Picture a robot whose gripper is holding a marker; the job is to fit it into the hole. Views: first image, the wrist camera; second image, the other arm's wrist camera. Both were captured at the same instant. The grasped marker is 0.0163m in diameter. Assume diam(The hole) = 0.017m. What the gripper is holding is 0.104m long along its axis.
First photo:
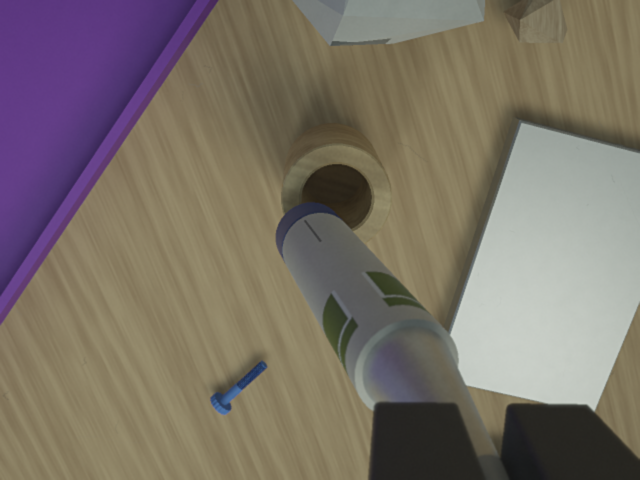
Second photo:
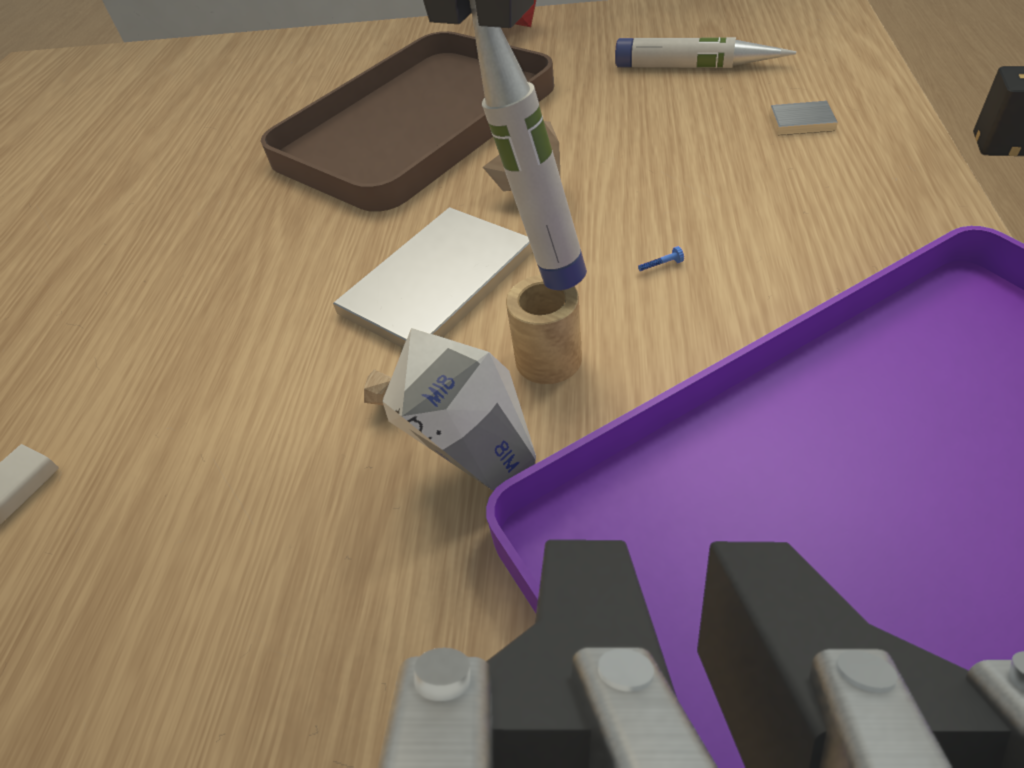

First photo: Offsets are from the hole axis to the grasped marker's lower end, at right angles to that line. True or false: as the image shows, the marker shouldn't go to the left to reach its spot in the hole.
True

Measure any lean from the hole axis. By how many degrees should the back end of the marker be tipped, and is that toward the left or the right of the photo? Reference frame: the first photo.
12°, toward the left.

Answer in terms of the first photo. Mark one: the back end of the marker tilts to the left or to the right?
right

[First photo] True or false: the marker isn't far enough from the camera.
False

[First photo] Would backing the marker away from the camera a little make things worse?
Yes

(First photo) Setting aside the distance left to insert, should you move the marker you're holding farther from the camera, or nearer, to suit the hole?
Nearer
